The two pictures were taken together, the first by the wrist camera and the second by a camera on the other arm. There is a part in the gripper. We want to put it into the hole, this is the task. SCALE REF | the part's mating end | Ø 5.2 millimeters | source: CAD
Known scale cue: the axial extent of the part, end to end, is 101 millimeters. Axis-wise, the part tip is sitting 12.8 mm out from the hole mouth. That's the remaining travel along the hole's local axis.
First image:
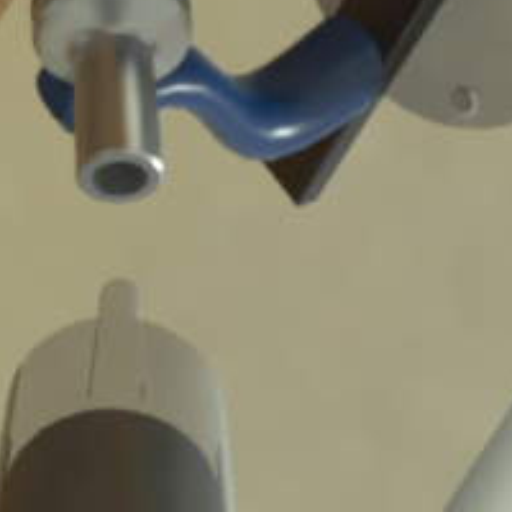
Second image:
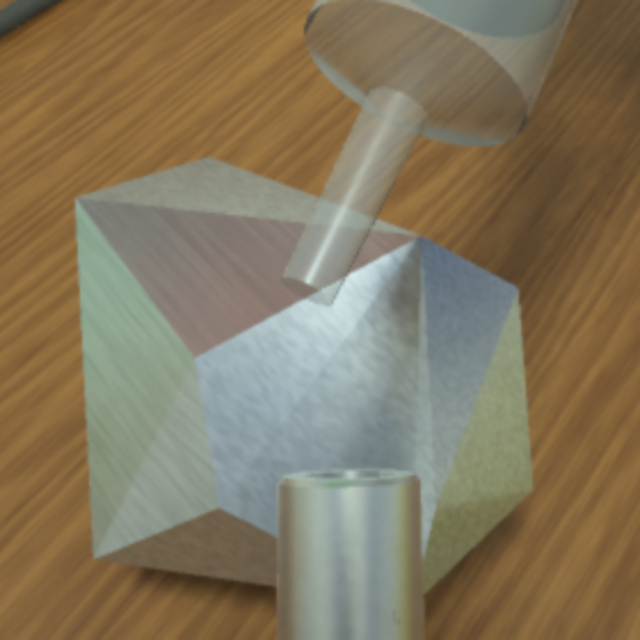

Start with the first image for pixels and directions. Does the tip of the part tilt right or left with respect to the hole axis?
right

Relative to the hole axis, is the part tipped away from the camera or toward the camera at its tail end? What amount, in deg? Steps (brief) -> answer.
If it were straight, the part would be seen about 59° from end-on
It's seen about 31° from end-on
Its tail end leans 59 - 31 = 28° toward the camera, so its tip points away from the camera
Final answer: 28° toward

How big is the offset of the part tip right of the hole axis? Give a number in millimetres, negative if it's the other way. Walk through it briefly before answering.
Tip at [120, 295], hole at [119, 179]
Gap along the axis ≈ 12.8 mm
Pushed straight in, it lands at [115, 195]
Its miss has a component of 5.5 px left
Scale that way ≈ 8.76 px/mm
Offset = 5.5 / 8.76 = 0.6 mm
Final answer: -0.6

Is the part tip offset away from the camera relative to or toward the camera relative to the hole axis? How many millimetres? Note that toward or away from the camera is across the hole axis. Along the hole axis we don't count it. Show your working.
The first image: tip at [120, 295], hole at [119, 179]
The second image: tip at [306, 291], hole at [349, 474]
Let g be the gap along the axis, d the offset away from the first image's camera, and s the offset to the right in the first image
s ≈ -0.6 mm
In the first image it looks 12.1 mm out along the axis: 0.81 g + 0.59 d = 12.1
In the second image it looks -3.0 mm across the axis (right is positive): -0.94 d + 0.33 s = -3.0
Solving: g = 12.8 mm, d = 3.0 mm
Final answer: 3.0 mm away
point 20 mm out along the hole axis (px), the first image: [128, 343]
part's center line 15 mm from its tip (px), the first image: [116, 381]
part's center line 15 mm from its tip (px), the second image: [389, 125]
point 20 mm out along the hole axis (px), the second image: [347, 195]
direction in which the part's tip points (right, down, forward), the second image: [-0.40, 0.80, -0.44]
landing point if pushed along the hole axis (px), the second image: [306, 476]

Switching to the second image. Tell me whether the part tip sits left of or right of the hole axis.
left
